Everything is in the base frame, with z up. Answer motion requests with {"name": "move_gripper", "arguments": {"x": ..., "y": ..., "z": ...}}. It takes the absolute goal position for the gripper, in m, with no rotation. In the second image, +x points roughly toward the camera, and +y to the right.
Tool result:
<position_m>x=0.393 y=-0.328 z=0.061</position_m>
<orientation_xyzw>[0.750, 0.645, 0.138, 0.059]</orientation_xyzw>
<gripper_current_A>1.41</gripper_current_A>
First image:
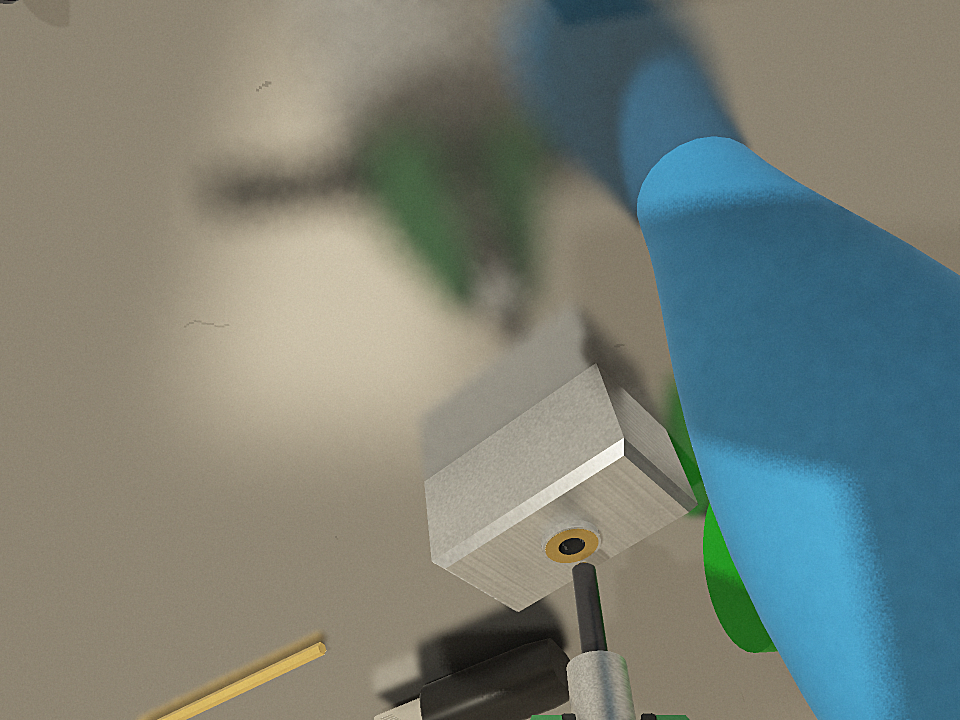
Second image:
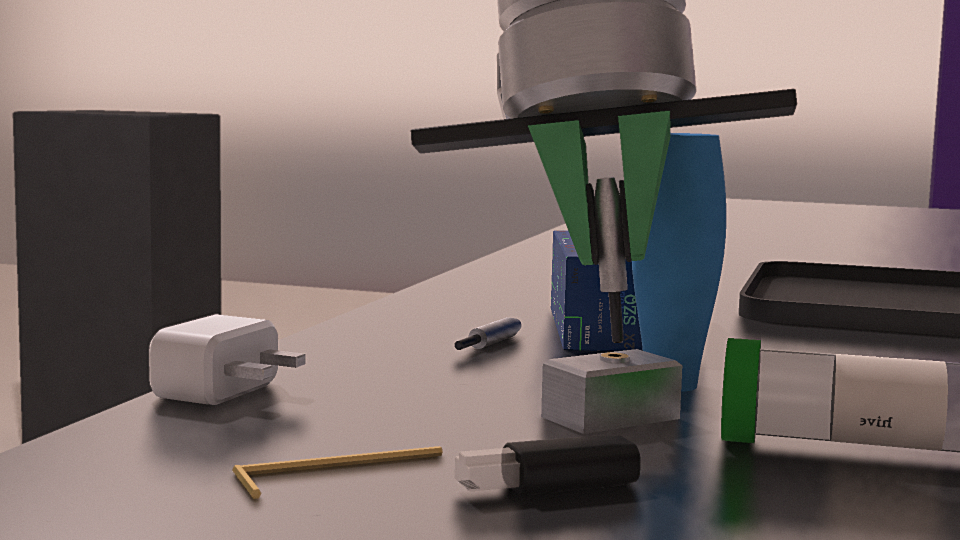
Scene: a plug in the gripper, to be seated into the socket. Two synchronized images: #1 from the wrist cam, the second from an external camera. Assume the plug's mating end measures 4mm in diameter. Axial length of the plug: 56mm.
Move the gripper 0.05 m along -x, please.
{"name": "move_gripper", "arguments": {"x": 0.343, "y": -0.328, "z": 0.061}}
